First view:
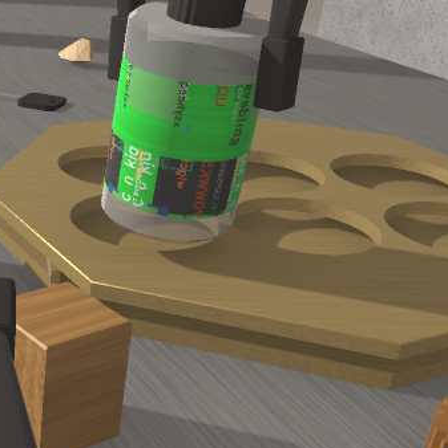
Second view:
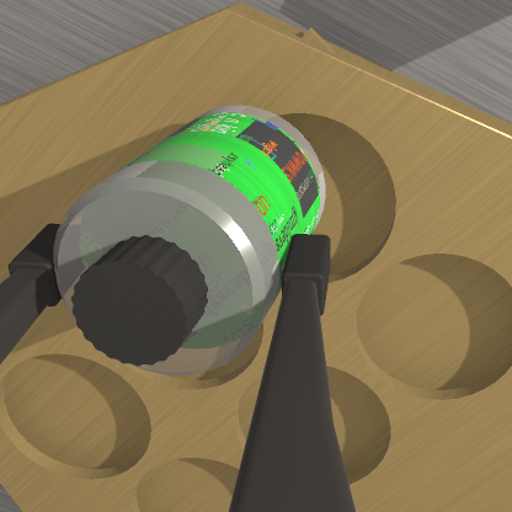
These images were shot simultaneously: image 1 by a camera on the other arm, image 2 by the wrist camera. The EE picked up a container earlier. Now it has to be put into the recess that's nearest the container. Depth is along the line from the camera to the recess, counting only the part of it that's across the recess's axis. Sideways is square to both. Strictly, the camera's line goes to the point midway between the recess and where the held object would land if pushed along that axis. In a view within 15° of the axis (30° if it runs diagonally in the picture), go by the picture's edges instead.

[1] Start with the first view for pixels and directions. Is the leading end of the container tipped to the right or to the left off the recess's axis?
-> Left
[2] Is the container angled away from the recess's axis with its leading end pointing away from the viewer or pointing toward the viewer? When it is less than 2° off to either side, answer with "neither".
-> Away
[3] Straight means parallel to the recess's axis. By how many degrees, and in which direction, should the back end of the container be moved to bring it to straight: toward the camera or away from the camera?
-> 4°, away from the camera
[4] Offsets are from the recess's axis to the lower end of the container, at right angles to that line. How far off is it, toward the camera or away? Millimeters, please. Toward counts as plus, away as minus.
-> +15 mm
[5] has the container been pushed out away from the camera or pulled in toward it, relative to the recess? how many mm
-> pulled in toward the camera, 15 mm
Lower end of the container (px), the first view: (165, 214)
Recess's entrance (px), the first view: (144, 219)
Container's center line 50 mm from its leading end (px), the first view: (193, 68)
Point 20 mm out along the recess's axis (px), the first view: (150, 166)
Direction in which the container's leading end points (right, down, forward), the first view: [-0.08, 0.84, 0.54]
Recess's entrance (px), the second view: (304, 203)
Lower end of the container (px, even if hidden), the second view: (248, 183)
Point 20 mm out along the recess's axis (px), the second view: (293, 230)
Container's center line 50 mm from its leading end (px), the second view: (182, 255)
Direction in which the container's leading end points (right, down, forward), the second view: [0.12, -0.42, 0.90]
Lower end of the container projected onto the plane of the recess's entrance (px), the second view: (254, 173)
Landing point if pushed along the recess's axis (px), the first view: (162, 238)
